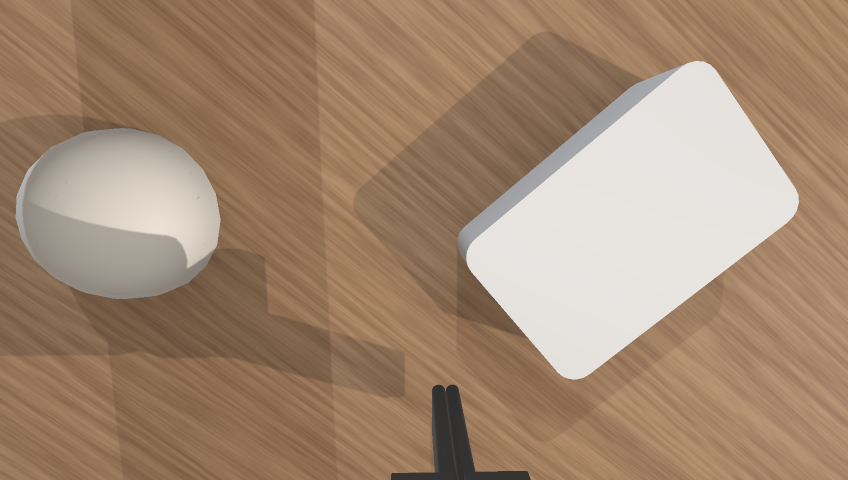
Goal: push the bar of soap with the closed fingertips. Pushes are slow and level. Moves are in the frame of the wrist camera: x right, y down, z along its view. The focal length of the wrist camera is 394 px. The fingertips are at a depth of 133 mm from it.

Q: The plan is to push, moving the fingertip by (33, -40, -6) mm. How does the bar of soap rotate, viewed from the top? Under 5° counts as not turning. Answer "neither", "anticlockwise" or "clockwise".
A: neither

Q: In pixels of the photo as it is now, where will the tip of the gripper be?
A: (548, 293)
